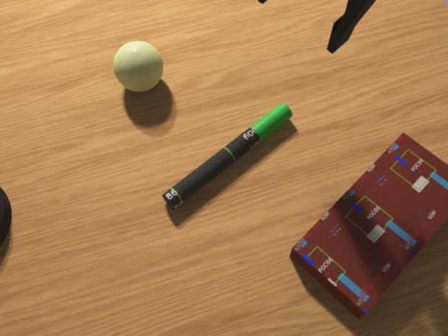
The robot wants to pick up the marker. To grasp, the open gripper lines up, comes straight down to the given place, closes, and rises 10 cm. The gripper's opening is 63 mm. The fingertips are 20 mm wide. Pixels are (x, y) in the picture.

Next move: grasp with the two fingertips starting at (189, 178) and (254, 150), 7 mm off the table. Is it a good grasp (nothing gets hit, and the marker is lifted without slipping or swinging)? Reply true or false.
false
